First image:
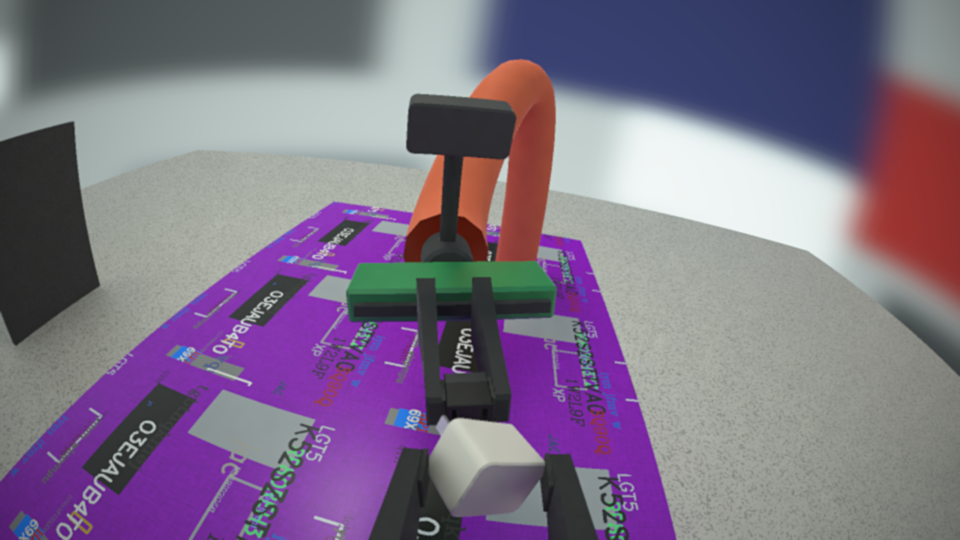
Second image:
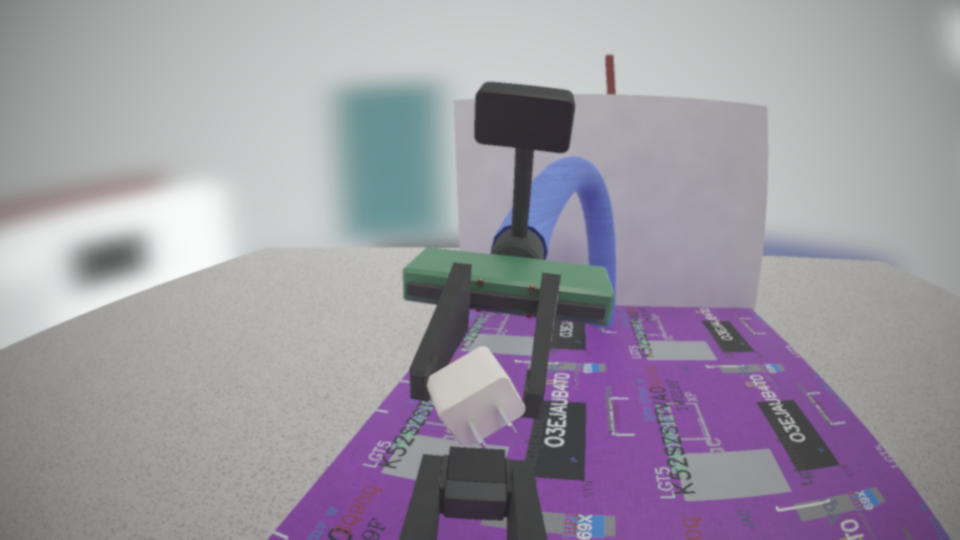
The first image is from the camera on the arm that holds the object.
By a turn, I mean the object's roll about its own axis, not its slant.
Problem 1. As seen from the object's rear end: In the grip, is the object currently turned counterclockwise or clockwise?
clockwise
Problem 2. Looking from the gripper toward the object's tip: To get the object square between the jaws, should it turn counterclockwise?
yes
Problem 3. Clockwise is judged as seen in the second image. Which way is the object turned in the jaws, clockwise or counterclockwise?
counterclockwise
